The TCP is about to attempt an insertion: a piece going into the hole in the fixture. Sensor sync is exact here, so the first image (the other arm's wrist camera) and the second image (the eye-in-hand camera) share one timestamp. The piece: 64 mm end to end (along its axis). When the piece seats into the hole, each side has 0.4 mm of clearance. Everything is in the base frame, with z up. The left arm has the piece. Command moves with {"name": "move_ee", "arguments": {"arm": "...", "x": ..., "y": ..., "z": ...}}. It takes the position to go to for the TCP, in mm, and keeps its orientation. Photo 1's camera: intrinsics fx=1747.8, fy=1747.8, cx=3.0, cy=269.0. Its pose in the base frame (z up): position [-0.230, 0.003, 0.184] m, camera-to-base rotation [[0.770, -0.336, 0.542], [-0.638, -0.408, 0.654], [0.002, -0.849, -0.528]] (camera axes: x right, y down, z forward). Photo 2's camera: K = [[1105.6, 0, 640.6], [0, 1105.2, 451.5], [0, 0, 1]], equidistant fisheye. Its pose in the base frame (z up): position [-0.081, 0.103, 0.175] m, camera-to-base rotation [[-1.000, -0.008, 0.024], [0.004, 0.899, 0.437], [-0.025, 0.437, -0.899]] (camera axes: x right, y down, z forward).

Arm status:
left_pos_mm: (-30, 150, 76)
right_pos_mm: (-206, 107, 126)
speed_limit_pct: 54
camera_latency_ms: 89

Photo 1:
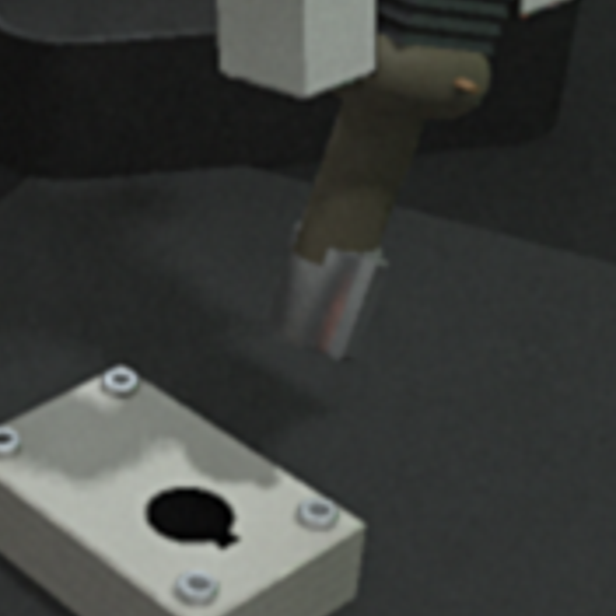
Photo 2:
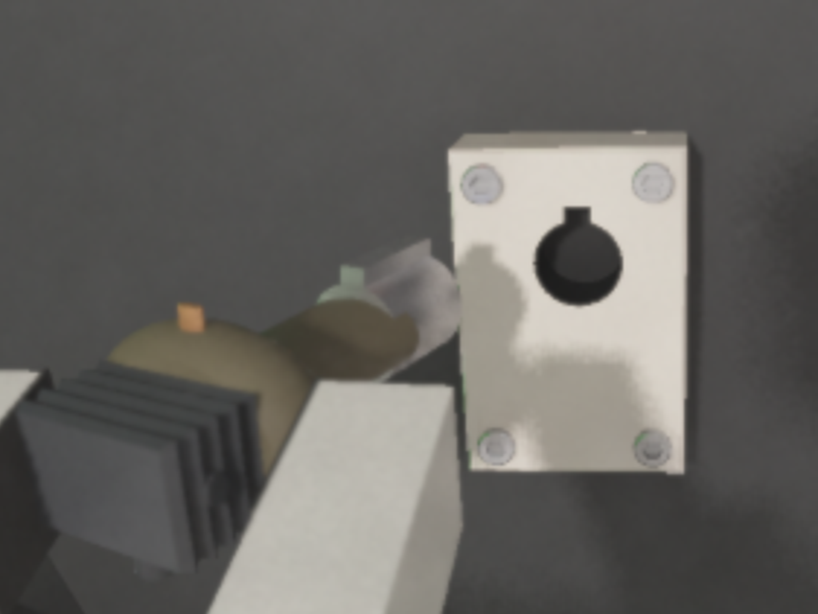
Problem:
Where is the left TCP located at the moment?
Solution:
(-30, 150, 76)

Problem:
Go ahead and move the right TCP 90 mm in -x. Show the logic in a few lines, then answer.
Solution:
Now at (-206, 107, 126)
Move by (-90, 0, 0)
x: -206 - 90 = -296
y: 107 + 0 = 107
z: 126 + 0 = 126
So: {"name": "move_ee", "arguments": {"arm": "right", "x": -296, "y": 107, "z": 126}}
